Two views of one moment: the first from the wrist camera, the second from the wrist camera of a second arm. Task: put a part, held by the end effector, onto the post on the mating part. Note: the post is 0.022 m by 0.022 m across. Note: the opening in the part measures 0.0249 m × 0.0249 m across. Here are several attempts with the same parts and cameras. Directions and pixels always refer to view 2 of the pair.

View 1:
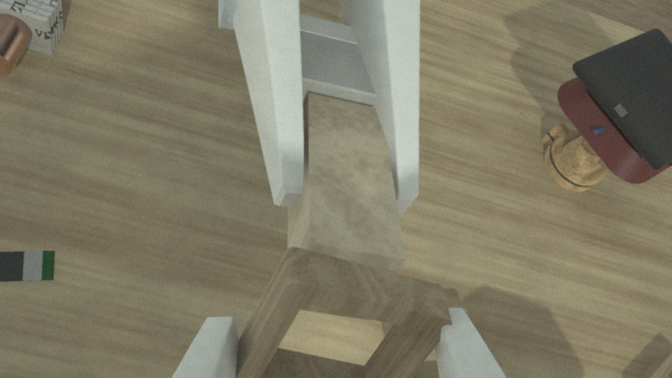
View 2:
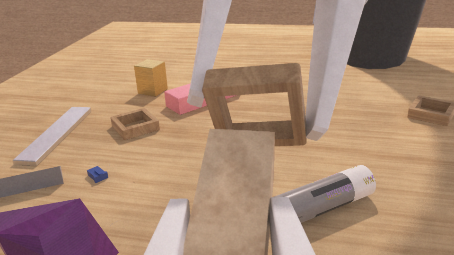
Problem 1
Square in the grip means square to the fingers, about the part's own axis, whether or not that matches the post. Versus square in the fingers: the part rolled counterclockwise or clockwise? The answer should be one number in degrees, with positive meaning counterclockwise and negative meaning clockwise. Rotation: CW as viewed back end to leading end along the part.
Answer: -25

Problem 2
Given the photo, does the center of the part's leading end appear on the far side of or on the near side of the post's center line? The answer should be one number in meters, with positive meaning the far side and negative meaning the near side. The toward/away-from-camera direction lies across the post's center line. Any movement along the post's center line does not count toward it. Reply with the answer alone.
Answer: -0.0039

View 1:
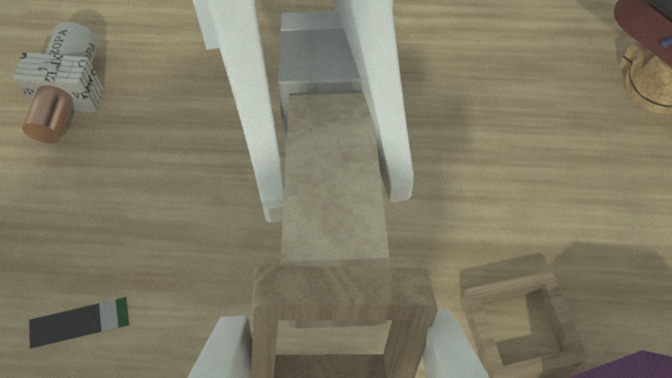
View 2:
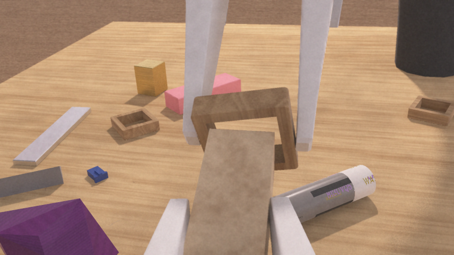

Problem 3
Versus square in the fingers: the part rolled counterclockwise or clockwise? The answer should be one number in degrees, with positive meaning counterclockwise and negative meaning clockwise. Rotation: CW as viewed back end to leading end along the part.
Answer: -8

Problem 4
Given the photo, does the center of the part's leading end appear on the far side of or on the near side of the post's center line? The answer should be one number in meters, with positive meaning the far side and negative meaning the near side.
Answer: 0.0017

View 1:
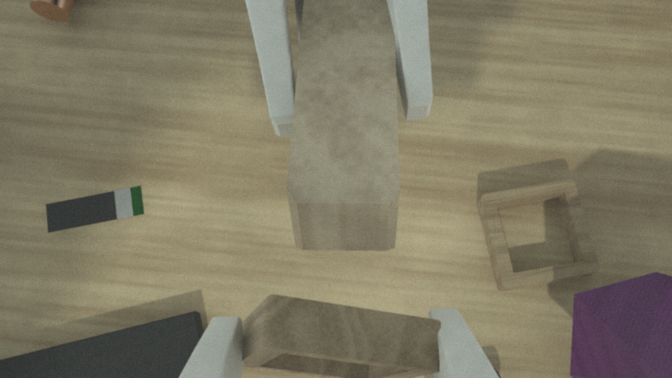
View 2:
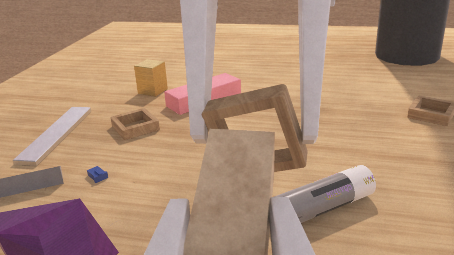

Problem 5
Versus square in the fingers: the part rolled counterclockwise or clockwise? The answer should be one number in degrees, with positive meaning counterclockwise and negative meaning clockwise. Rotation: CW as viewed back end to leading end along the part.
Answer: -17

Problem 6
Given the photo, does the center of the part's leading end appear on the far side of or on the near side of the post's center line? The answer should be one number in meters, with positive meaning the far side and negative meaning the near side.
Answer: 0.0123
